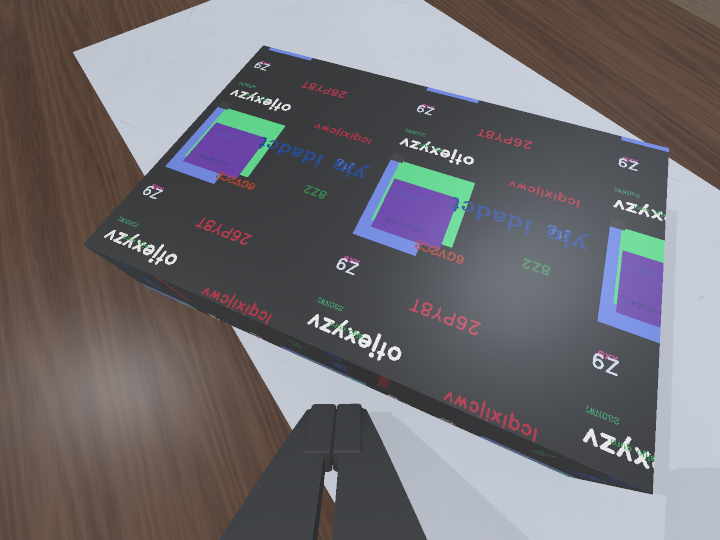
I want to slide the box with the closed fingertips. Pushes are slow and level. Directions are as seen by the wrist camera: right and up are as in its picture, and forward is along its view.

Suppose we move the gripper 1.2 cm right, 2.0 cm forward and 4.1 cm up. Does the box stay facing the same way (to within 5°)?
Yes
